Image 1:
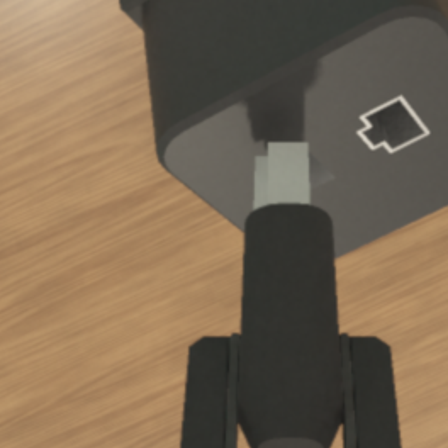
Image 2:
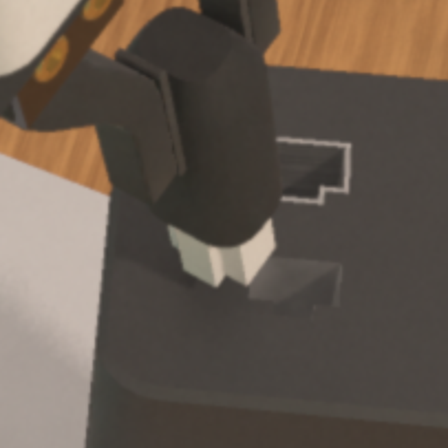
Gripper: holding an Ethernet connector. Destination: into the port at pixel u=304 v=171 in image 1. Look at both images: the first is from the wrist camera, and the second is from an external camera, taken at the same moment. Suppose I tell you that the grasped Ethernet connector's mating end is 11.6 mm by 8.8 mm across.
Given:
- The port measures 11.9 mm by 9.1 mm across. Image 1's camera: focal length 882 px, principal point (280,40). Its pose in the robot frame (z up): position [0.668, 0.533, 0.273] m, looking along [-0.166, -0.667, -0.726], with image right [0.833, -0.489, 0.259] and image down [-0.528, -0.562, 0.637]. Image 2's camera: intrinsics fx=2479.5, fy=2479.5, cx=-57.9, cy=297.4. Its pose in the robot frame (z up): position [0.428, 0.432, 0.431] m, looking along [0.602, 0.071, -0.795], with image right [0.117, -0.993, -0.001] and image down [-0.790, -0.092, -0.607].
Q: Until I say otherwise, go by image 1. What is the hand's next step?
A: Swing the Ethernet connector's rear end 9.5° to the right and 6.5° away from the viewer, pivoting on its tip. Twist it 30.3° anticlockwise, as seen from its rear end. Move the Ethernet connector 0.25 cm to the right and 0.96 cm away from the viewer. Then slide it straight in.
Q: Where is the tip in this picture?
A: (287,164)
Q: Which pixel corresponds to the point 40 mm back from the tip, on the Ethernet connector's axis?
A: (289,383)
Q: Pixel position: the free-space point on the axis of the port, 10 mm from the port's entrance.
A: (315,216)
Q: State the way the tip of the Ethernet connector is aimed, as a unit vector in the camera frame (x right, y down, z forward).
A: [0.00, -0.63, 0.78]
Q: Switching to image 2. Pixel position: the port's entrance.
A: (295,280)
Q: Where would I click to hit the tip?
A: (223,247)
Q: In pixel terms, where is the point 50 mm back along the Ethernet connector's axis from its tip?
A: (185,44)
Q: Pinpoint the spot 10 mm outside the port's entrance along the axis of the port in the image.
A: (303,238)
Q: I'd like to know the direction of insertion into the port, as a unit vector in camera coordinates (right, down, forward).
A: [0.01, 0.53, 0.85]
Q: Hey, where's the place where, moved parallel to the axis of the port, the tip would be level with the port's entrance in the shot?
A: (220,267)
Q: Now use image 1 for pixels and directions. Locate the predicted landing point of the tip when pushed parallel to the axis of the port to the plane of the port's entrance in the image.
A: (282,142)
